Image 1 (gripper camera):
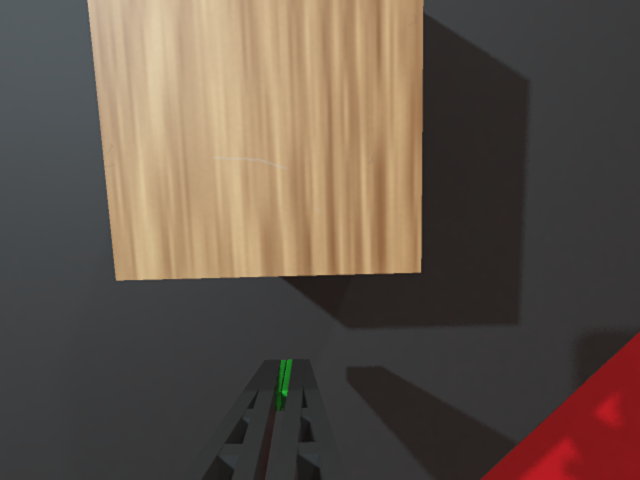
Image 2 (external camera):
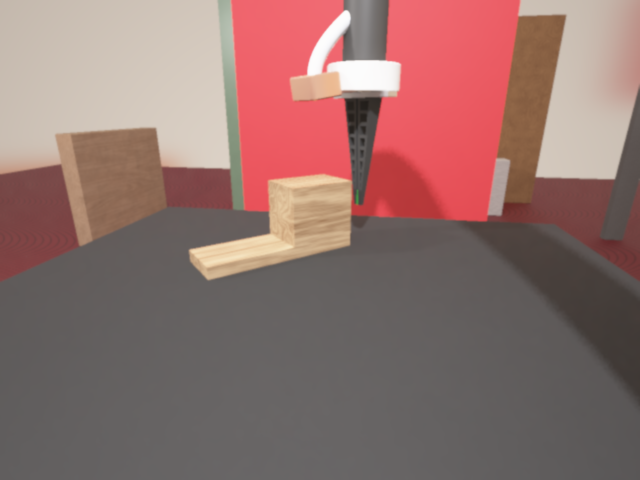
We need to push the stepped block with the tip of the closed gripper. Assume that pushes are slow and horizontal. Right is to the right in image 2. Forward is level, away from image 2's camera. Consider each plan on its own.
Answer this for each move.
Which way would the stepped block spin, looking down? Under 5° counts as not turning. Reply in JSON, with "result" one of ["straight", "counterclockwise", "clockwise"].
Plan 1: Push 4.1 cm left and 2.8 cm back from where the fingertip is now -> {"result": "straight"}
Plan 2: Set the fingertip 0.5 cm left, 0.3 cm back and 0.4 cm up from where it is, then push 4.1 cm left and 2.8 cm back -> {"result": "straight"}
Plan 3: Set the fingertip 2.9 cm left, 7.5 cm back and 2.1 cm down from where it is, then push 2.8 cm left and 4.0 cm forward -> {"result": "counterclockwise"}
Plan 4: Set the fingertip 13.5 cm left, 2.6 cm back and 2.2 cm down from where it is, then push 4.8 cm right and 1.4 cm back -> {"result": "straight"}
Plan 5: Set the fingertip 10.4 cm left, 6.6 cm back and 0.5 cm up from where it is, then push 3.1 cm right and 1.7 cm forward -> {"result": "straight"}
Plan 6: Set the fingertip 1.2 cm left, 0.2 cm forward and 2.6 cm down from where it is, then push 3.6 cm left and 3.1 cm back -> {"result": "straight"}
